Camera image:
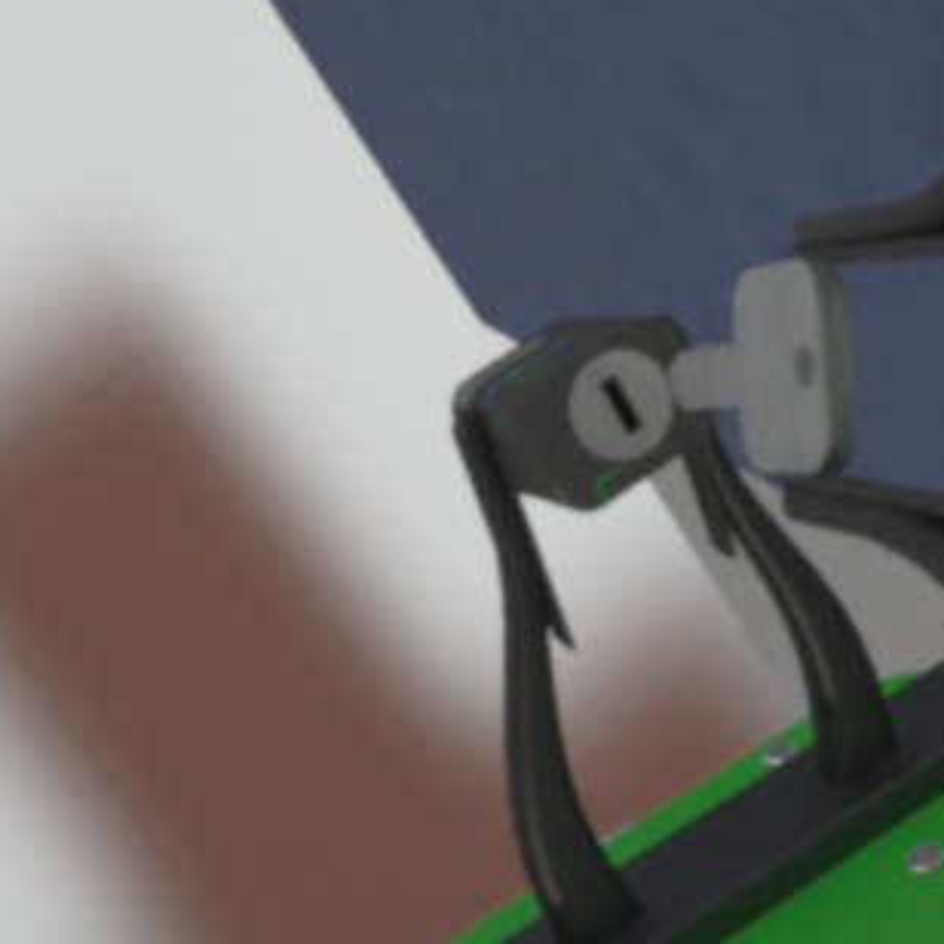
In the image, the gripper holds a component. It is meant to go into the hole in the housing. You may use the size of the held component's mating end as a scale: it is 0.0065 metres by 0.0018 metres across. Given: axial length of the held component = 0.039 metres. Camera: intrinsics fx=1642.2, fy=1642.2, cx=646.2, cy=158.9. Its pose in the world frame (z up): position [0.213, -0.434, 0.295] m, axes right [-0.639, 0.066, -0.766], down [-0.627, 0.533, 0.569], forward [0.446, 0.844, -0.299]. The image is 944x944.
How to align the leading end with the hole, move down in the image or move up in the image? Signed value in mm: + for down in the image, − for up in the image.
+3.6
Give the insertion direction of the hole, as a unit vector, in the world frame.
[0.59, 0.80, 0.06]
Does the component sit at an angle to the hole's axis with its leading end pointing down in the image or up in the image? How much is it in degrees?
down, 3.7°
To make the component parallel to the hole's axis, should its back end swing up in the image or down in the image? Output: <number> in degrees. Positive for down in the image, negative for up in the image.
+3.7
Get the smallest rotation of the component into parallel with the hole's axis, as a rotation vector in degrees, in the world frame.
[0, 1, -4]
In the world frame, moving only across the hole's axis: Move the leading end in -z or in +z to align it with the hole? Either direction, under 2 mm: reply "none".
+z
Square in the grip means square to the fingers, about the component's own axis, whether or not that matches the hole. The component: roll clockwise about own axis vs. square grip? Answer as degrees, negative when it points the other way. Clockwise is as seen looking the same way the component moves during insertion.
-5.5
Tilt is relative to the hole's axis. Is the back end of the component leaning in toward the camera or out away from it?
toward
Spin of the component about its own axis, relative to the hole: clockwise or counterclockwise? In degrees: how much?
clockwise, 28.7°
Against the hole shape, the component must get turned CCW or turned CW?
CCW
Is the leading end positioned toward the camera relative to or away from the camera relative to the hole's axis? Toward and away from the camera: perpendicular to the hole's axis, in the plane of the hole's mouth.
away
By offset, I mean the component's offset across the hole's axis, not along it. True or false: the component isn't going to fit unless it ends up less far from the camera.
True
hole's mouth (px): (621, 405)
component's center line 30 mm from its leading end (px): (795, 366)
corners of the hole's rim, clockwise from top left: (598, 384), (614, 373), (644, 425), (628, 436)
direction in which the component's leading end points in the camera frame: [-0.34, 0.16, 0.93]
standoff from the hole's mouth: 12.9 mm
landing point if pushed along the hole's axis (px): (634, 374)
